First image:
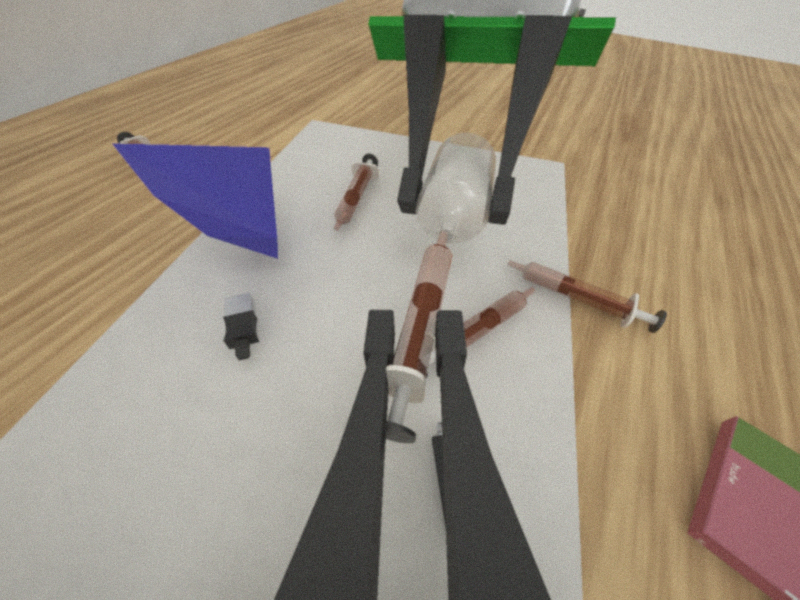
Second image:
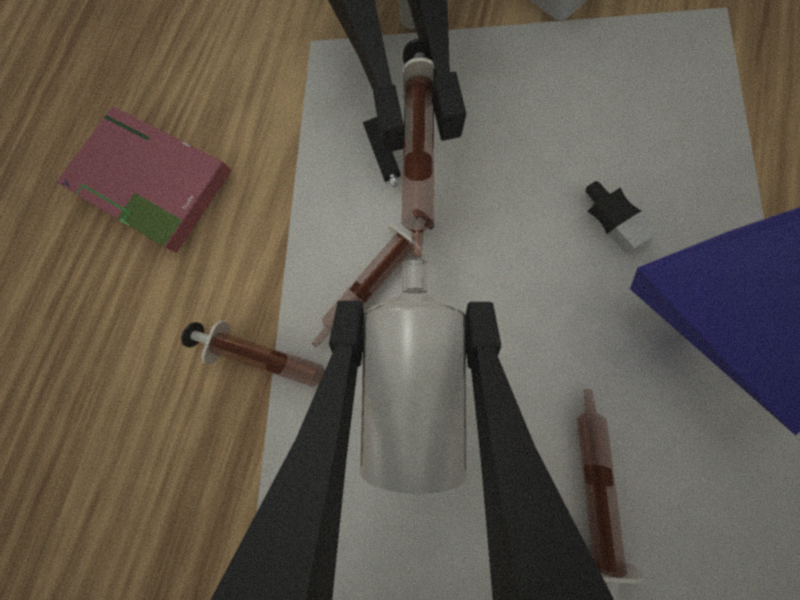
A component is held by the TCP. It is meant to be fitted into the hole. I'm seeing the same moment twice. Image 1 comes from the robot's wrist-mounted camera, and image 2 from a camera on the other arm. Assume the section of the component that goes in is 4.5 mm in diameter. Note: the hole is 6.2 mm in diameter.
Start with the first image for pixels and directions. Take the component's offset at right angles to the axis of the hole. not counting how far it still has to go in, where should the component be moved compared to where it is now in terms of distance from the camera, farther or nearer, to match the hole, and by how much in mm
farther, 2.1 mm
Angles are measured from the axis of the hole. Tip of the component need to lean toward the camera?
No
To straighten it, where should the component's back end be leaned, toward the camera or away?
It should be leaned toward the camera.
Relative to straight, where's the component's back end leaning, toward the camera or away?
It's leaning away from the camera.
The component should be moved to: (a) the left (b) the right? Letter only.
b
